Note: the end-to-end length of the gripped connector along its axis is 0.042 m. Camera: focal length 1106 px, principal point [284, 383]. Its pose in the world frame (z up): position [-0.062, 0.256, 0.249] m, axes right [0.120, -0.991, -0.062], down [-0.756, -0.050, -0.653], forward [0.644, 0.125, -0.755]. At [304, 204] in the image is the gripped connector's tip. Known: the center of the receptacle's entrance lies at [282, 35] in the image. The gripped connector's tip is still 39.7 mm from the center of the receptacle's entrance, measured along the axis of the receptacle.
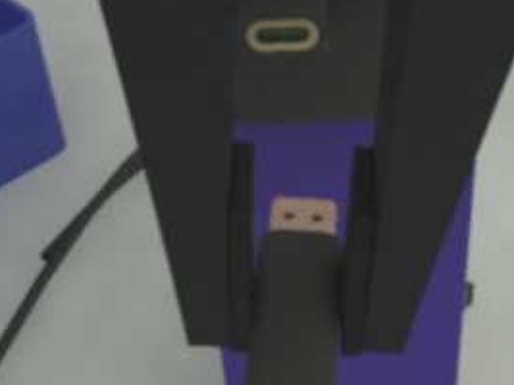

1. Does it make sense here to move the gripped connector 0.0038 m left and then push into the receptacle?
No. Tilt the gripped connector's tail end 2.3 degrees right and 8.1 degrees toward the camera, pivoting on its tip. Twist it 5.2 degrees counterclockwise, as seen from its tail end. Then make that move, and slide it straight in.

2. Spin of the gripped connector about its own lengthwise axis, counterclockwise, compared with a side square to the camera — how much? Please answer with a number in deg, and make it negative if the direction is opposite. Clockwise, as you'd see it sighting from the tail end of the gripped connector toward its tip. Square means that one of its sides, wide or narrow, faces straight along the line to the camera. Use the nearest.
0.8

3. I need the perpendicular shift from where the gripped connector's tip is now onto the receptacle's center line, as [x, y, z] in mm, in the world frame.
[-0.4, 3.8, 0.1]

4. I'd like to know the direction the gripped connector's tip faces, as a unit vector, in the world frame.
[0.99, 0.04, 0.14]

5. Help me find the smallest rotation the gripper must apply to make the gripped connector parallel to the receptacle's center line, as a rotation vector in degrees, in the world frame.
[-1, 8, 3]

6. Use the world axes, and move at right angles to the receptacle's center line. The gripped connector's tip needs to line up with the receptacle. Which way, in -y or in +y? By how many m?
0.0038 m +y
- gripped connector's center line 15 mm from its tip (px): [297, 296]
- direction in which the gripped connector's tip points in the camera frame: [0.07, -0.84, 0.54]
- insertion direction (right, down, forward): [0.02, -0.76, 0.65]
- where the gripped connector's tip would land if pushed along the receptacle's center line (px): [307, 35]
